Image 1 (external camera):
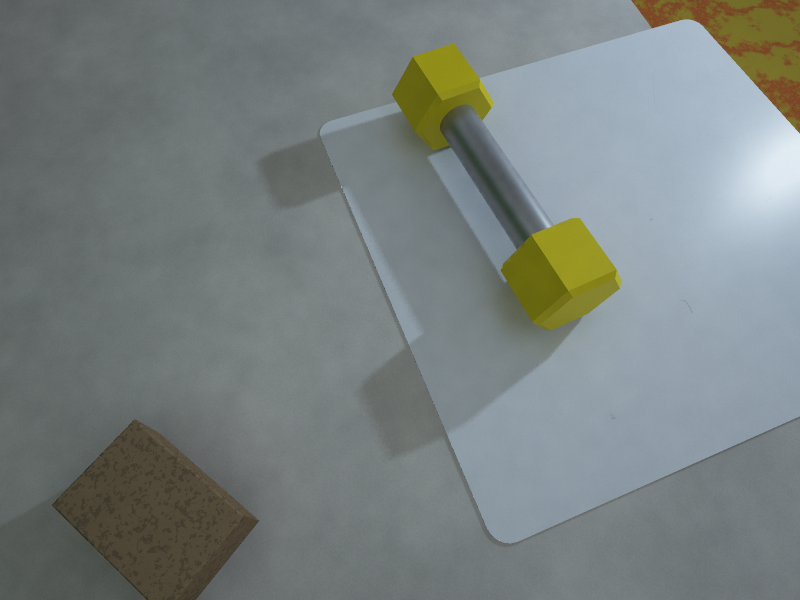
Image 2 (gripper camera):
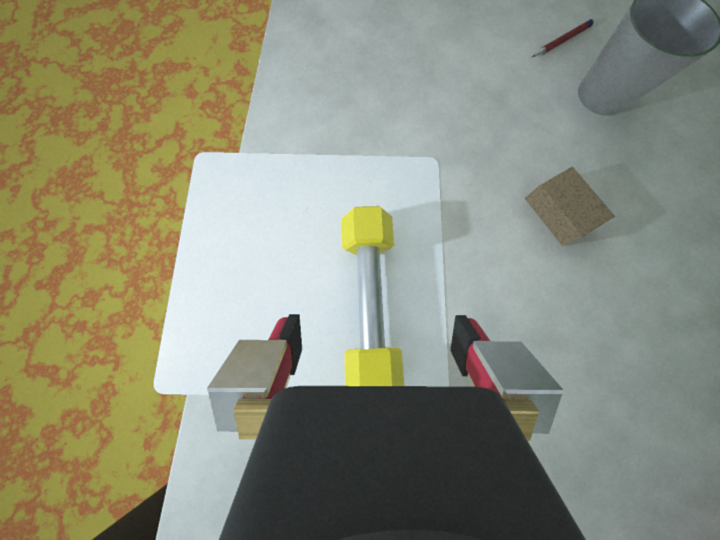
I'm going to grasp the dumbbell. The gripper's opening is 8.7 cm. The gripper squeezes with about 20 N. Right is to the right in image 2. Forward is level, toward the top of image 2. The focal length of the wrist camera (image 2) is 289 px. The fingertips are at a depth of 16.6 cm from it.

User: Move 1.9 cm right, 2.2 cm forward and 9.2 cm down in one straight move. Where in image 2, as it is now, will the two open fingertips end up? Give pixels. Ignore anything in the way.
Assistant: (343, 309) and (439, 310)

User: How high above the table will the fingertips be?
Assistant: 5.0 cm

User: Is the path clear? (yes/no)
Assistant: yes

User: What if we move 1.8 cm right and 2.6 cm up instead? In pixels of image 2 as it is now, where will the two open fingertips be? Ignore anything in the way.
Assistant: (328, 330) and (506, 331)

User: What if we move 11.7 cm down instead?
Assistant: (325, 335) and (414, 336)

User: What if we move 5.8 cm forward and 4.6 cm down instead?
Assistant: (316, 258) and (428, 259)

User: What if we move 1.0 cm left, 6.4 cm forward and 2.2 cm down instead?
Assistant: (297, 240) and (421, 241)
